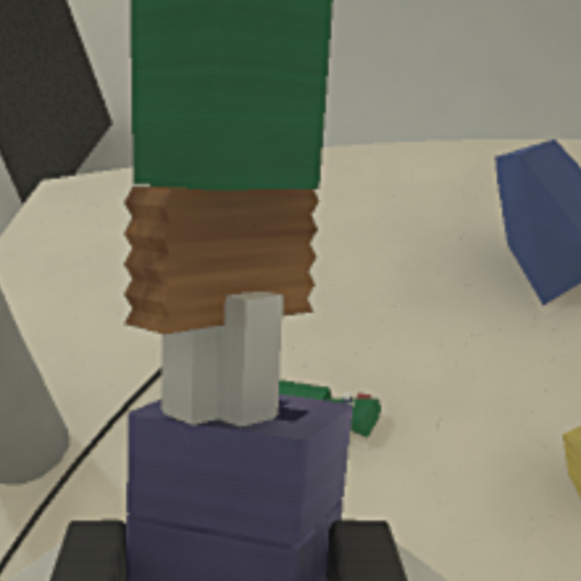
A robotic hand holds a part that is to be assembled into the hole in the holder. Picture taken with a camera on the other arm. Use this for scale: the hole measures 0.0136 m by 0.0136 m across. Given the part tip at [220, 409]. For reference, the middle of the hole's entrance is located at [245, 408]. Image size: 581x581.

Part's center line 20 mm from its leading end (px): [225, 223]
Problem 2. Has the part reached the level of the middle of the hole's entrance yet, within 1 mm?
Yes
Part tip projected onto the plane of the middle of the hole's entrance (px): [220, 415]
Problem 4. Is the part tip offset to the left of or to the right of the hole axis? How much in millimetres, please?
2.7 mm left
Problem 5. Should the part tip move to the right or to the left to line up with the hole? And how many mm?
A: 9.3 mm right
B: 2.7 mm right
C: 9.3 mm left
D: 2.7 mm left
B
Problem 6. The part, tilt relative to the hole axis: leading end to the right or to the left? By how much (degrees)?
1° right
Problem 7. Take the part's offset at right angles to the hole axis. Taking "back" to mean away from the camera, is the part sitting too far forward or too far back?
too far forward
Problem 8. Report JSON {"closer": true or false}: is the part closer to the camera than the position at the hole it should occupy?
{"closer": true}
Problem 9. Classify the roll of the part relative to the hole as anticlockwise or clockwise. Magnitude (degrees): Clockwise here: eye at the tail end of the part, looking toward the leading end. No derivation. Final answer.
26° clockwise
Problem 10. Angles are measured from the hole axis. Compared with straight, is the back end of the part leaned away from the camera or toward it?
Toward the camera
